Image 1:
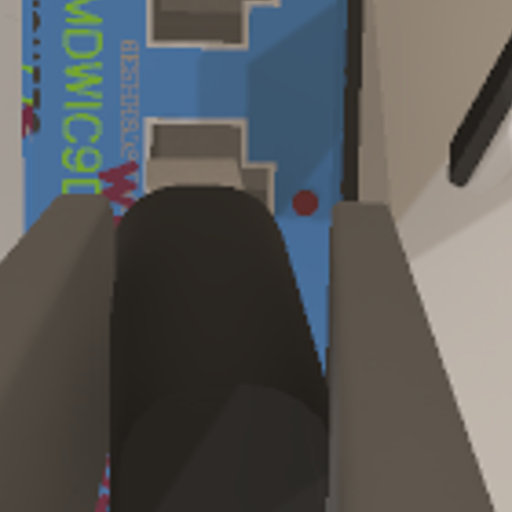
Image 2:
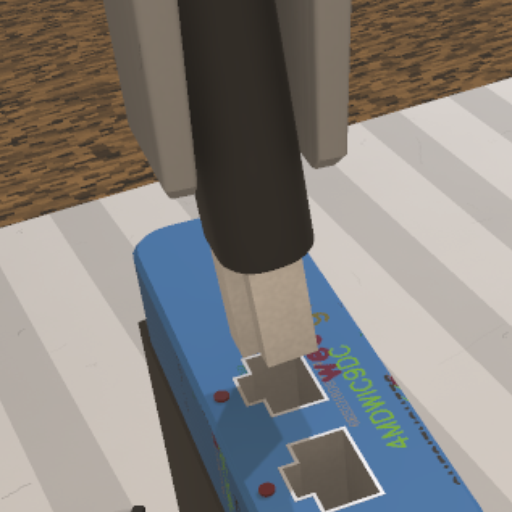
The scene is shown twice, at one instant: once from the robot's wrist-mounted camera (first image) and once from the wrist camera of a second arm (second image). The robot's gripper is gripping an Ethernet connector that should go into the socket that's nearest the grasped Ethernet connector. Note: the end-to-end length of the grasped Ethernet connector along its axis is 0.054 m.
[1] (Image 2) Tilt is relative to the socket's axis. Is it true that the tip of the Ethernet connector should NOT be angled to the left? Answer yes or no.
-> no
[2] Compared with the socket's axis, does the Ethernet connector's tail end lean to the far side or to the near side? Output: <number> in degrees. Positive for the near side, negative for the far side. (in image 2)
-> 1
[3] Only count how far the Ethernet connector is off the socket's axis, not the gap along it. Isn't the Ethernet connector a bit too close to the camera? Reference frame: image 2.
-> No
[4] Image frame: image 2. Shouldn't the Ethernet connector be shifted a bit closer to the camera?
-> Yes
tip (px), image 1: (189, 234)
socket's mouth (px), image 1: (195, 200)
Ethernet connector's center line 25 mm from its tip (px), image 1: (203, 338)
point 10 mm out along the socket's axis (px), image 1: (191, 233)
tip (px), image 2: (278, 334)
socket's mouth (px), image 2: (283, 379)
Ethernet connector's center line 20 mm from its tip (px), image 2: (251, 202)
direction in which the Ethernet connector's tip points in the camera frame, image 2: [0.08, 0.76, 0.65]
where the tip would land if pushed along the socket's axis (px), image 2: (283, 374)
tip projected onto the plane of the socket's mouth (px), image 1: (191, 212)
